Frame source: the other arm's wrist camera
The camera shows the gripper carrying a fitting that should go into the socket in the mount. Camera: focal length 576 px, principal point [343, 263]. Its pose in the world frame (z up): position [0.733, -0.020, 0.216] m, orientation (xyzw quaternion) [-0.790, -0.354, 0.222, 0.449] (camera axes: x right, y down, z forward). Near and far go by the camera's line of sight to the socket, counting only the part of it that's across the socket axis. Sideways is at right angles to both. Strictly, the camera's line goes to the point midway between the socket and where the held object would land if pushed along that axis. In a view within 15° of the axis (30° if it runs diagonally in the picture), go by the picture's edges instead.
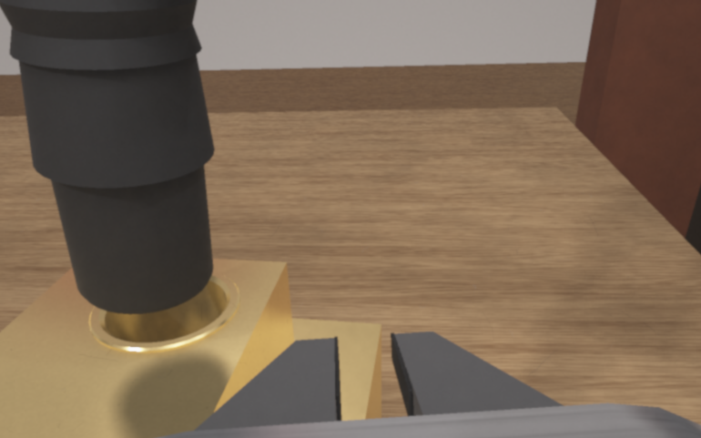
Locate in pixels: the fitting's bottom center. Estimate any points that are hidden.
[147, 277]
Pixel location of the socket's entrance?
[166, 303]
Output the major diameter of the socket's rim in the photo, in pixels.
125
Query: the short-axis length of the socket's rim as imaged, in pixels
62
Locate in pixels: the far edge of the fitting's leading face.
[141, 247]
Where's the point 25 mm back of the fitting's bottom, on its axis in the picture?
[128, 160]
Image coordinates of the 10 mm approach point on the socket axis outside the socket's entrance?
[157, 265]
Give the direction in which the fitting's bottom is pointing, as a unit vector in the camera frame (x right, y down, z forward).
[-0.04, 0.85, 0.53]
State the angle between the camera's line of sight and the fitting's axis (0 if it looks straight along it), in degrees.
58
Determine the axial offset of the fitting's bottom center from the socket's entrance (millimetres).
14
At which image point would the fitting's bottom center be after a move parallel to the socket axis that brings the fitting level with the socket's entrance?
[160, 331]
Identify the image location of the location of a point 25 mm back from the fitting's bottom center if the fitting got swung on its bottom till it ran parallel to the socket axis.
[119, 158]
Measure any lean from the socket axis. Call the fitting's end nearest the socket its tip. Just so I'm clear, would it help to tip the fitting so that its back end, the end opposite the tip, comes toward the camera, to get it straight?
No
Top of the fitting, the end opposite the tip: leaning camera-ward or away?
Camera-ward
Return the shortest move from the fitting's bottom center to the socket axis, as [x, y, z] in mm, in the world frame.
[-9.5, 5.7, 0.0]
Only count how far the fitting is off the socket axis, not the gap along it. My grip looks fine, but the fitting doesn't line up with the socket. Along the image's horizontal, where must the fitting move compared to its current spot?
To the right of it.
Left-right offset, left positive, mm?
2 mm
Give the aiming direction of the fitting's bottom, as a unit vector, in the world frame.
[-0.08, -0.04, -1.00]
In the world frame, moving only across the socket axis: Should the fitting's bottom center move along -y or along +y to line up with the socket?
+y
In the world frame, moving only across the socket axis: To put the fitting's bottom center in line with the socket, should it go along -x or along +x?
-x
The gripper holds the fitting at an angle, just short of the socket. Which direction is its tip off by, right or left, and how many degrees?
Left, 3 degrees
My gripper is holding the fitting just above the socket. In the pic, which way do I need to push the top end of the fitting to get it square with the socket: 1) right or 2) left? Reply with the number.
2
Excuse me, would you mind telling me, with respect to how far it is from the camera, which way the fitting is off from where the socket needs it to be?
Too near the camera
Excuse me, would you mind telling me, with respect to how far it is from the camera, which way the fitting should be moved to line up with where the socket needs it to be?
Farther from the camera
